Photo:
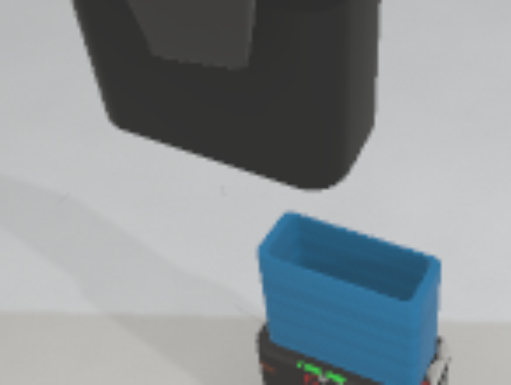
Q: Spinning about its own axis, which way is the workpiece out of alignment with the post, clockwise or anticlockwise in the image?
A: It's out anticlockwise.
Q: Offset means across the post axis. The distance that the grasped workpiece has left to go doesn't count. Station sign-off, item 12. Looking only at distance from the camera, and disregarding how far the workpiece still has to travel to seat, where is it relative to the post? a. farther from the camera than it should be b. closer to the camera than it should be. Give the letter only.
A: a
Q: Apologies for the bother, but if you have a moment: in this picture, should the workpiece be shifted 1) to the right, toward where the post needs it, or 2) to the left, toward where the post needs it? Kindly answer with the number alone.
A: 1
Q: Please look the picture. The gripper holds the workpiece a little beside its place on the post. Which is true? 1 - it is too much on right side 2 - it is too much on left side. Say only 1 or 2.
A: 2
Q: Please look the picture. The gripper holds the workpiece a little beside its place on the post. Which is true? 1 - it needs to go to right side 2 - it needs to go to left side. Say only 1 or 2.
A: 1
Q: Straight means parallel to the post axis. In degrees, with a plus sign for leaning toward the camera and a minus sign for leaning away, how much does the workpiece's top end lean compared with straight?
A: +8.4°
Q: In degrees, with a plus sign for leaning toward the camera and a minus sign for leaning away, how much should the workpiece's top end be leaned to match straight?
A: -8.4°
